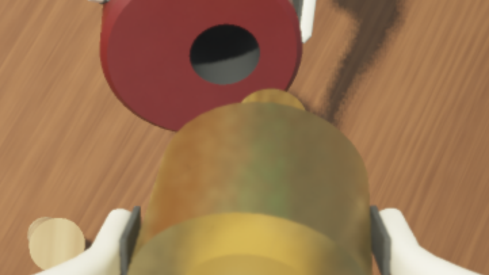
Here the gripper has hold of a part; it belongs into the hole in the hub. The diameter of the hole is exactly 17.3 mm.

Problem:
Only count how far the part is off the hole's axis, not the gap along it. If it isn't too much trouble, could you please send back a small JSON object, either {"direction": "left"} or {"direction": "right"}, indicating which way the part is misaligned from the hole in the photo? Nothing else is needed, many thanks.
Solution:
{"direction": "right"}

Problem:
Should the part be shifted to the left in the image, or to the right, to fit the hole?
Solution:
It should be shifted to the left.

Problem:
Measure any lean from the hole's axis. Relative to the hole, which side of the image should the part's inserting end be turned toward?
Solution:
Left

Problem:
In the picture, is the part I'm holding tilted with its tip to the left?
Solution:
No

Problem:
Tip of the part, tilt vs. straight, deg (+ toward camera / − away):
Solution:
-3°

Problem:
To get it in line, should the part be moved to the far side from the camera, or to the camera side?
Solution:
To the camera side, 2 mm.
